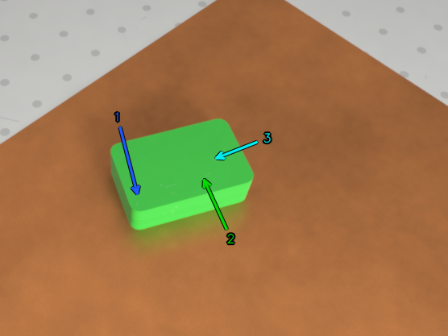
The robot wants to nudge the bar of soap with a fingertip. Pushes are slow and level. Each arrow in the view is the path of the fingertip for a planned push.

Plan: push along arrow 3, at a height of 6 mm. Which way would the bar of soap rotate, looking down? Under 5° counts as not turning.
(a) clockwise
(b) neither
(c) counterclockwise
b
